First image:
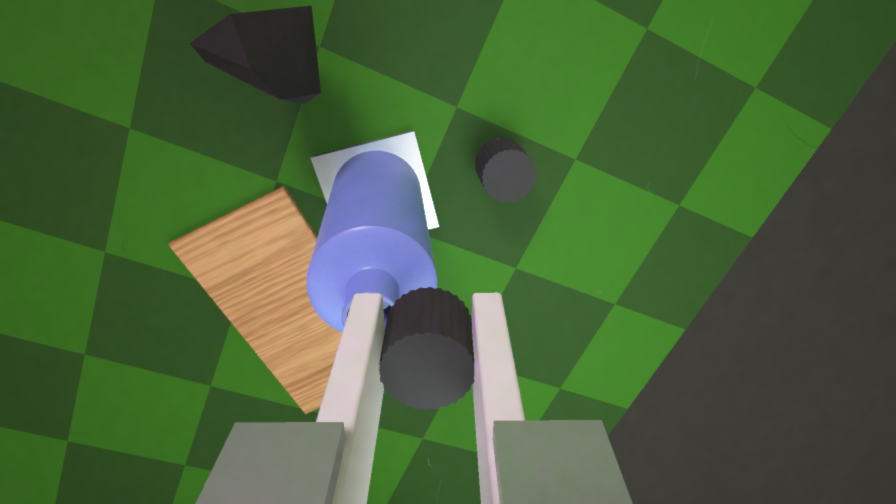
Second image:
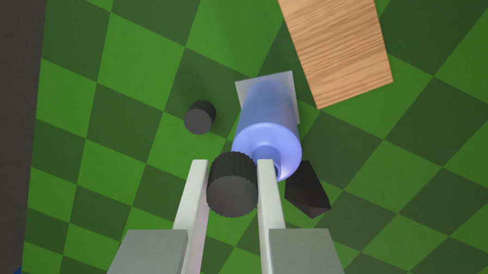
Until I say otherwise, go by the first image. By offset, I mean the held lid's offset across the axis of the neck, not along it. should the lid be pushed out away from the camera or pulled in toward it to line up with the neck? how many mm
pulled in toward the camera, 1.2 mm

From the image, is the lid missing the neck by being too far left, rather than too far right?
No

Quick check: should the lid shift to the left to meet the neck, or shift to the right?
It should shift to the left.

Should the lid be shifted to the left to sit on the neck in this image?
Yes

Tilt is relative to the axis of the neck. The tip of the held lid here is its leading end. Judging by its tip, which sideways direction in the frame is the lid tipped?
Right

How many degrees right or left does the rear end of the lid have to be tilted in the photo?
6° right.

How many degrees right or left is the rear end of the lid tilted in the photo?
6° left.
